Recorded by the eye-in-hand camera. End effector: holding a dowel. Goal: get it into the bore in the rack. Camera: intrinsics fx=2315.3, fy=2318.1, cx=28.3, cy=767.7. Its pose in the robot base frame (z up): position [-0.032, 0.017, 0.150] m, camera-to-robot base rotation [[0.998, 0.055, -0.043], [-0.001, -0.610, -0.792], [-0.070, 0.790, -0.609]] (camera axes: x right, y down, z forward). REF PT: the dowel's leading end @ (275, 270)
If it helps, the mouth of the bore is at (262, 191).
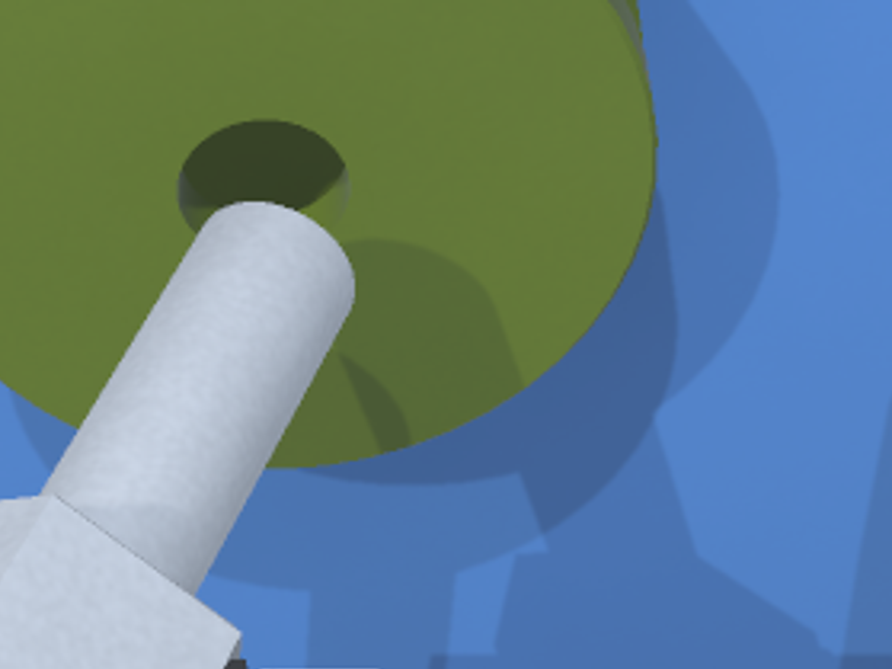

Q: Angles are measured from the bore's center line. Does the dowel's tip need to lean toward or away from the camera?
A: It needs to lean away from the camera.
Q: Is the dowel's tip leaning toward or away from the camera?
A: It's leaning toward the camera.
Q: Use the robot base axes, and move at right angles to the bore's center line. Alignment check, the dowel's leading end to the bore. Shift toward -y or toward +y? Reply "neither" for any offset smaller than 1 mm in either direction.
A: -y
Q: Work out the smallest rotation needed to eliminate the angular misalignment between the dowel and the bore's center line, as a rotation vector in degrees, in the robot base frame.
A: [-3, 21, 0]
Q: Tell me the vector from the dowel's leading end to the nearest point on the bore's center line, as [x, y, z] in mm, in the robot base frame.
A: [-0.7, -3.1, 0.0]
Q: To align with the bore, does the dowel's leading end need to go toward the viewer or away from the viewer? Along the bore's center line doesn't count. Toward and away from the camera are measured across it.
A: away
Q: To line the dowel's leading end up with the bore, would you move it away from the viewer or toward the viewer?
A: away
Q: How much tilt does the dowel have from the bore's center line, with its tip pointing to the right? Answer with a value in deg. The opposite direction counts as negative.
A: 21.3
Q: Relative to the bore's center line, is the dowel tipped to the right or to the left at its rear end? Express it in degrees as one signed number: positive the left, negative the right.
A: 21.3
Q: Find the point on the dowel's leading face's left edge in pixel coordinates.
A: (197, 250)
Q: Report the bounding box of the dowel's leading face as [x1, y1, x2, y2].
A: [197, 201, 355, 336]
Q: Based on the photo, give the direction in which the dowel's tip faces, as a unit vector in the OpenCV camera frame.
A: [0.42, -0.75, 0.51]
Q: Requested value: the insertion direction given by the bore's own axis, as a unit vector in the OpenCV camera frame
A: [0.07, -0.79, 0.61]
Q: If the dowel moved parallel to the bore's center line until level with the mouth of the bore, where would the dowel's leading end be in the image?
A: (276, 157)
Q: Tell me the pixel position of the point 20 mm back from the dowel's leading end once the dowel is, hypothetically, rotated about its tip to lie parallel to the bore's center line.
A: (273, 477)
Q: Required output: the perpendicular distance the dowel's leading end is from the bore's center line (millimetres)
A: 3.2
